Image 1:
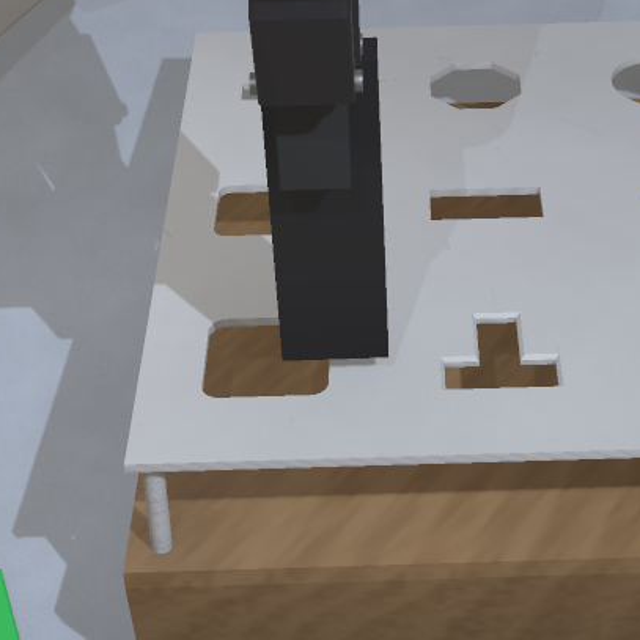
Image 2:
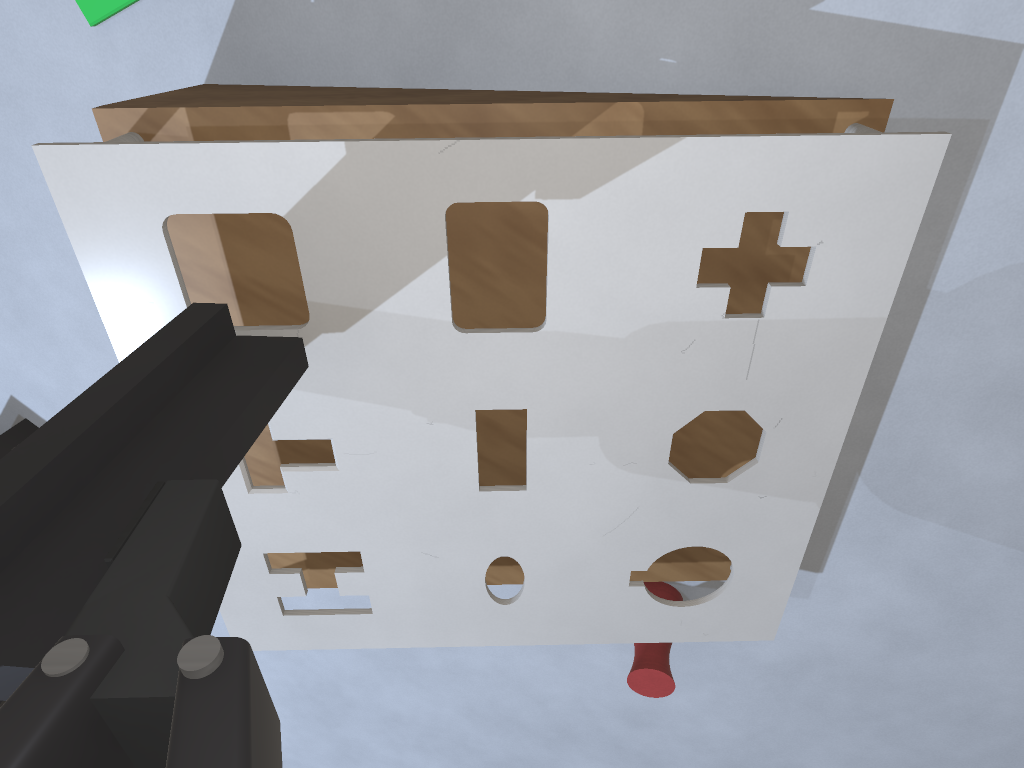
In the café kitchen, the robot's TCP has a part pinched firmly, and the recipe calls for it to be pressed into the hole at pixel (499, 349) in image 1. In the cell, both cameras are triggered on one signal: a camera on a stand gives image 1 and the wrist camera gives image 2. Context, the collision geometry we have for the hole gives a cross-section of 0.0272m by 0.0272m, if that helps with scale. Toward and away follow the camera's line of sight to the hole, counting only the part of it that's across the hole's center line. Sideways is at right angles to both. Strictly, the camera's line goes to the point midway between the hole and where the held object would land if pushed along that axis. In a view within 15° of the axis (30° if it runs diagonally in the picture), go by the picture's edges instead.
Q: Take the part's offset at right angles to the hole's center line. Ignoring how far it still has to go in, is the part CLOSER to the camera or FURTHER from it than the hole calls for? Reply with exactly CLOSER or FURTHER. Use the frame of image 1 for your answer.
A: FURTHER
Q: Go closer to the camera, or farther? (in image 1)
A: Closer.
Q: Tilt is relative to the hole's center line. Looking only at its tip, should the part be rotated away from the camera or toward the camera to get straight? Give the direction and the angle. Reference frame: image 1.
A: Toward the camera, 6.3°
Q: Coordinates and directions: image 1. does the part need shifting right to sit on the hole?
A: yes
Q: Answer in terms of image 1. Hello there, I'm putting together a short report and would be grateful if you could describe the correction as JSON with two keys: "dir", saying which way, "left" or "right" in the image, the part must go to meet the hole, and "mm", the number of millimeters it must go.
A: {"dir": "right", "mm": 39.8}
